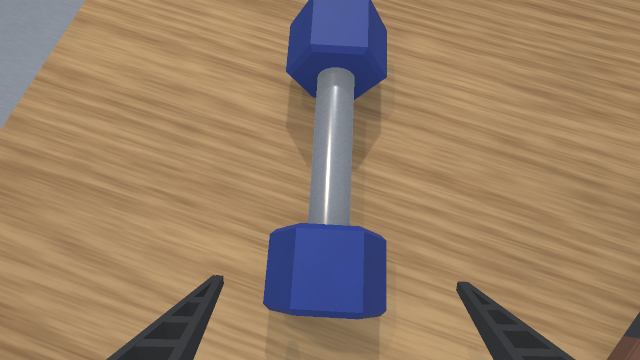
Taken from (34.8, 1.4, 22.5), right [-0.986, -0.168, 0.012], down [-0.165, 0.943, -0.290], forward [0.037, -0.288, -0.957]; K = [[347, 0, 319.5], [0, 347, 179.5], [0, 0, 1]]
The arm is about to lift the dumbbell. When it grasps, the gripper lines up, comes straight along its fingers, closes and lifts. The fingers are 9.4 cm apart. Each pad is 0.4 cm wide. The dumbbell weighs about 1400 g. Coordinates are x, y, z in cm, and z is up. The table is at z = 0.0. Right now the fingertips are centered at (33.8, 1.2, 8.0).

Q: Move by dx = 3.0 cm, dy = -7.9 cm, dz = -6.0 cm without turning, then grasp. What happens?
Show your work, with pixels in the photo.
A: Open fingertips: (232, 145) and (379, 149)
Their height above the table: 2.0 cm
Way in: clear.
The fingers overlap it by 2.6 cm from their tips.
Width at the pads: 2.3 cm
Once gripped, the pads press on it head-on.
Weight: about 1400 g
Center of mass: (332, 150)
The pads can hold that.
Answer: It's held firmly, and lifts cleanly.

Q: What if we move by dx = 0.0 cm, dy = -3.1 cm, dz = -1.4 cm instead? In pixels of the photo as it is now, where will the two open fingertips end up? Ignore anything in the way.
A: (247, 212) and (448, 217)

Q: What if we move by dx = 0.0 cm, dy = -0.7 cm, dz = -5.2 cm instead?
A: (250, 267) and (420, 272)

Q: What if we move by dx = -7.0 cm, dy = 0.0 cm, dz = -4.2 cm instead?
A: (377, 304) and (560, 309)

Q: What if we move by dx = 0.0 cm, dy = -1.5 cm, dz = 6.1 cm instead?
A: (176, 212) and (555, 222)

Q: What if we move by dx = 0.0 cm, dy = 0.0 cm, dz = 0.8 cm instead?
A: (218, 279) and (465, 285)

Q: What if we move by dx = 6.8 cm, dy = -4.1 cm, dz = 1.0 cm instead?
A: (82, 148) and (308, 154)

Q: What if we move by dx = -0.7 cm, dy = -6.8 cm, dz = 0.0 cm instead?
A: (275, 129) and (479, 135)
